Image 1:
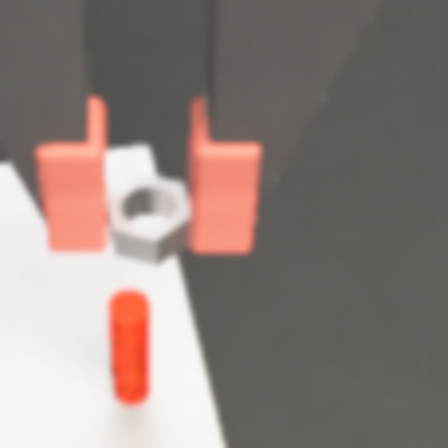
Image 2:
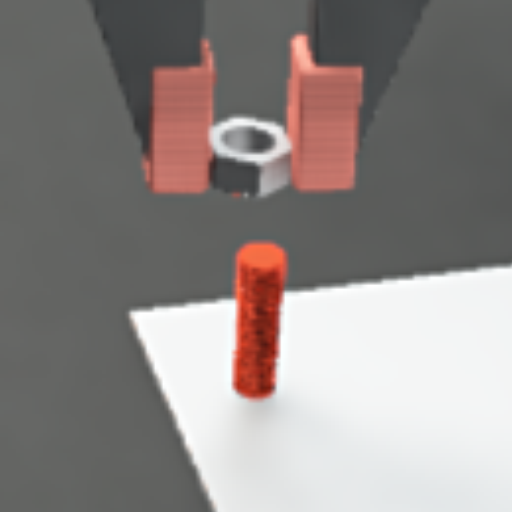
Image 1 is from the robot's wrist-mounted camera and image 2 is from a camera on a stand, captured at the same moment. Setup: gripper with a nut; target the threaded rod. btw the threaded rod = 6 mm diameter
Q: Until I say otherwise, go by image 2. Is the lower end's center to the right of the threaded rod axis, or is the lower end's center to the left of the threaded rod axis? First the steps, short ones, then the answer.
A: Lower end at x=245, y=176, threaded rod at x=262, y=255
Gap along the axis ≈ 12.1 mm
Pushed straight on, it lands at x=240, y=260
Its miss has a component of 22.0 px to the left
Scale that way ≈ 8.05 px/mm
Offset = 22.0 / 8.05 = 2.7 mm
=> Left
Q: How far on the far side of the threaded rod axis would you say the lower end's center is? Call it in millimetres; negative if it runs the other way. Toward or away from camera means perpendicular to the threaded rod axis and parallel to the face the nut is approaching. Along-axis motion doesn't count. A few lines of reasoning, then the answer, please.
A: Image 2: lower end at x=245, y=176, threaded rod at x=262, y=255
Image 1: lower end at x=150, y=235, threaded rod at x=128, y=303
Let g be the gap along the axis, d the offset away from image 2's camera, and s the offset to the right in image 2
s ≈ -2.7 mm
In image 2 it looks 9.4 mm out along the axis: 0.84 g + 0.54 d = 9.4
In image 1 it looks 8.4 mm out along the axis: 0.64 g - 0.76 d + 0.14 s = 8.4
Solving: g = 12.1 mm, d = -1.4 mm
=> -1.4
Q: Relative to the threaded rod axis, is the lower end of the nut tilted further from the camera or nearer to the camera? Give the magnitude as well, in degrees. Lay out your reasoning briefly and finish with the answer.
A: Lower end at x=245, y=176
10 mm back along its center line: x=252, y=104
If it were straight, that would be at x=249, y=104
The difference has a component of 0.2 px further from the camera
At about 4.09 px/mm, that's 0.2 / 4.09 = 0.0 mm
Its rear end leans asin(0.0 / 10) = 0° that way
=> 0 degrees
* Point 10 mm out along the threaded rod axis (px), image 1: x=127, y=252
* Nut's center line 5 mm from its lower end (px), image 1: x=148, y=206
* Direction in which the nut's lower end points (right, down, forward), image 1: [0.04, 0.52, 0.85]
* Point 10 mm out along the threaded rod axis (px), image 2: x=267, y=186
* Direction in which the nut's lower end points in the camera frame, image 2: [-0.09, 0.89, 0.45]
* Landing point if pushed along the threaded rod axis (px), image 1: x=150, y=298
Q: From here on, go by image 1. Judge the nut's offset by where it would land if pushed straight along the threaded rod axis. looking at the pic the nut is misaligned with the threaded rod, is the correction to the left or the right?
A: to the left
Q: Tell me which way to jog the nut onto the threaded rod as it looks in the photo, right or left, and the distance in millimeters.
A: Left, 2.9 millimeters
